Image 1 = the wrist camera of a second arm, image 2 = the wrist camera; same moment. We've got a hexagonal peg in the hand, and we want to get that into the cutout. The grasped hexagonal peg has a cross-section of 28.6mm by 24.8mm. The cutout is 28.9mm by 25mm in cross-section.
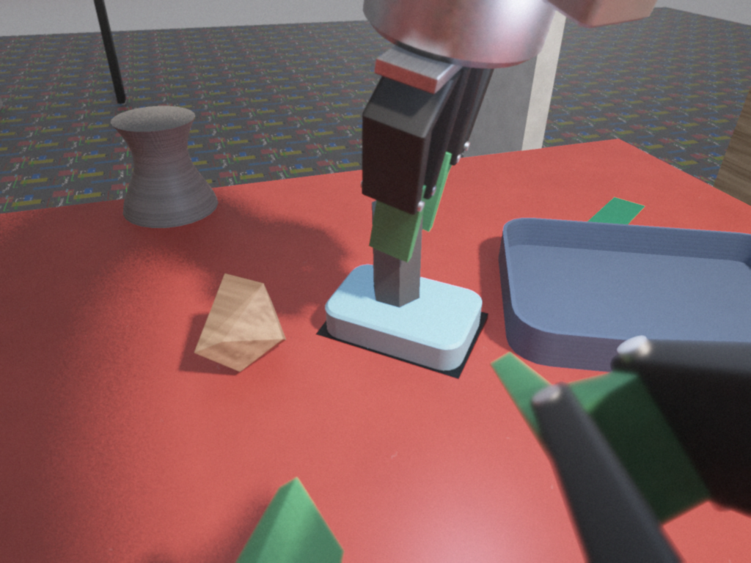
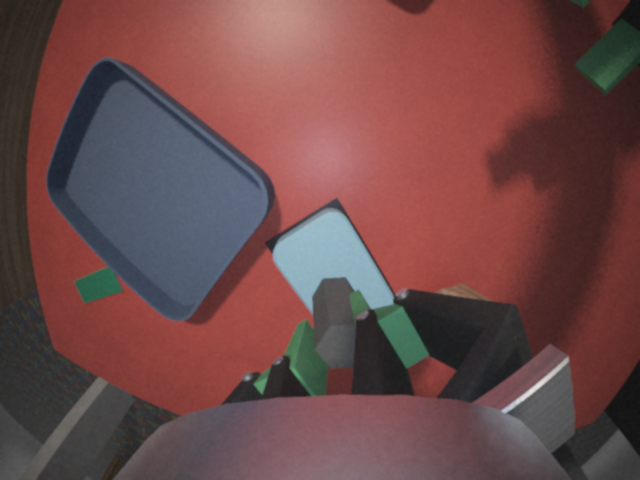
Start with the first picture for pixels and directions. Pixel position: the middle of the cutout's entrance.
x=396, y=291

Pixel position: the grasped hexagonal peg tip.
x=396, y=291

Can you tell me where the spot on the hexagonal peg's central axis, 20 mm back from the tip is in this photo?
x=396, y=263

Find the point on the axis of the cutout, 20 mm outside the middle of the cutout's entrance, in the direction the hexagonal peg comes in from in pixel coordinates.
x=396, y=263

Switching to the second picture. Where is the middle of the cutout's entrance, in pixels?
x=334, y=295

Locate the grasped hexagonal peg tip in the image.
x=334, y=295

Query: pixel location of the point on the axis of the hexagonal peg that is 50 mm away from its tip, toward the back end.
x=344, y=341

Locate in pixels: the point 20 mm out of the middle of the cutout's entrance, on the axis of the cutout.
x=337, y=310

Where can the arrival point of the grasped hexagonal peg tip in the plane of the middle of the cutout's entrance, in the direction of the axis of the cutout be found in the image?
x=334, y=295

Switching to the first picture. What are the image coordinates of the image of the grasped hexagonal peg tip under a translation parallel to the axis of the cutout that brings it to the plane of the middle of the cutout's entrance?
x=396, y=291

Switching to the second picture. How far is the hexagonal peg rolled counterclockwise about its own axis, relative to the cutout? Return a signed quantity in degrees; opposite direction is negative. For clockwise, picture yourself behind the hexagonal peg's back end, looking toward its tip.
-0.4
